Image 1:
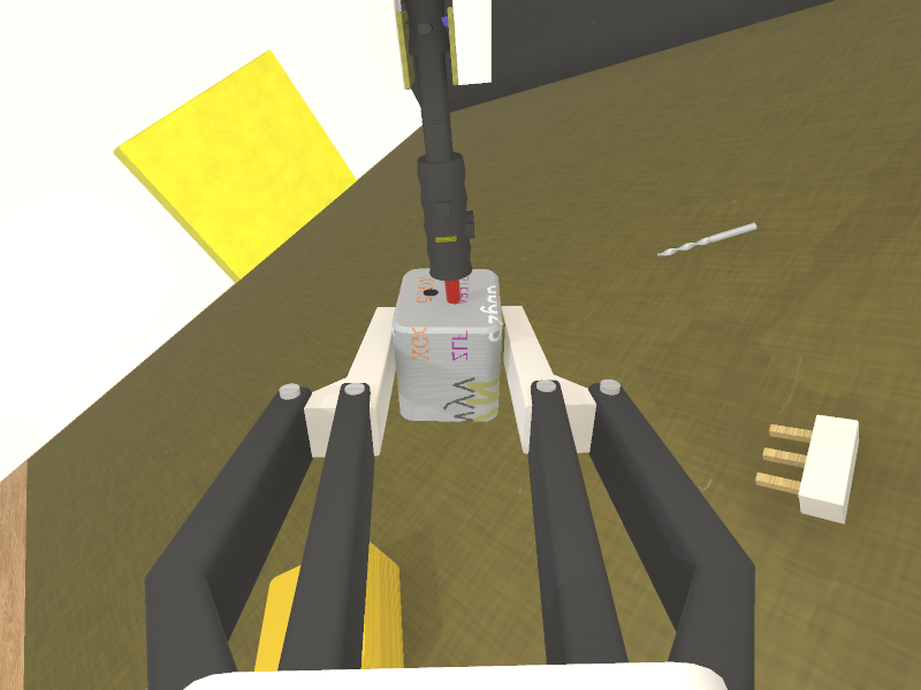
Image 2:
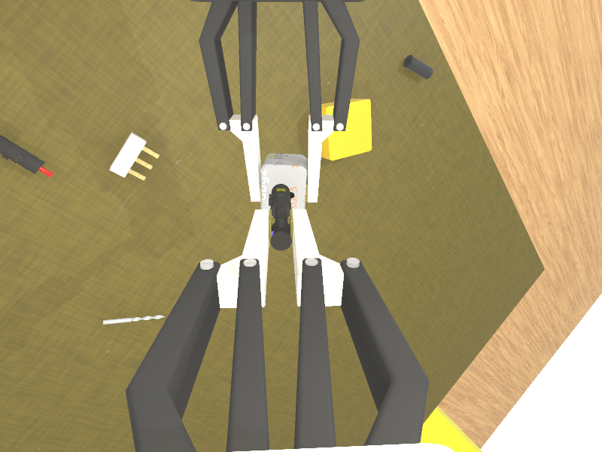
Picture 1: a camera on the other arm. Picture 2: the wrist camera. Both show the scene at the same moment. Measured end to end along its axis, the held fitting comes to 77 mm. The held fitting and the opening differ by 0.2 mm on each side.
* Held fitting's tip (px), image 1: (453, 300)
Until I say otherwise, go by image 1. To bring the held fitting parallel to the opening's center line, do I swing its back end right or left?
Right
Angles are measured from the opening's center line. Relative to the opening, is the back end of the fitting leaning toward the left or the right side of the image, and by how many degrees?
Toward the left side, 4 degrees
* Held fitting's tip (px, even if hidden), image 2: (280, 187)
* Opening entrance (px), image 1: (430, 292)
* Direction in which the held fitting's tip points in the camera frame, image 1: [0.08, 0.82, 0.56]
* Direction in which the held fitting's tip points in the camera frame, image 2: [-0.05, -0.43, 0.90]
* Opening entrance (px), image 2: (291, 195)
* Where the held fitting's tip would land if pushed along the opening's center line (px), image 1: (453, 301)
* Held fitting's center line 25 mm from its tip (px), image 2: (280, 201)
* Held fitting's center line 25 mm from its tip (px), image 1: (446, 220)
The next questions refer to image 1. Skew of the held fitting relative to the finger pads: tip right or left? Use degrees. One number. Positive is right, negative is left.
0
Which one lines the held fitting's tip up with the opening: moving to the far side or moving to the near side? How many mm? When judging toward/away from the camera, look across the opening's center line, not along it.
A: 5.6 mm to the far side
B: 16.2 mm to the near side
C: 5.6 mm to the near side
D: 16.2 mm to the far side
A
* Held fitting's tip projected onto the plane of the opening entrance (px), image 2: (280, 187)
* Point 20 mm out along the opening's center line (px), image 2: (289, 206)
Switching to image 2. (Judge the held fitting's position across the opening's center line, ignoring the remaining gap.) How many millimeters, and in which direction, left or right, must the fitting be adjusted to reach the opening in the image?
7.9 mm, right
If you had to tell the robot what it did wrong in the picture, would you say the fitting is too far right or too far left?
I'd say it's too far left.
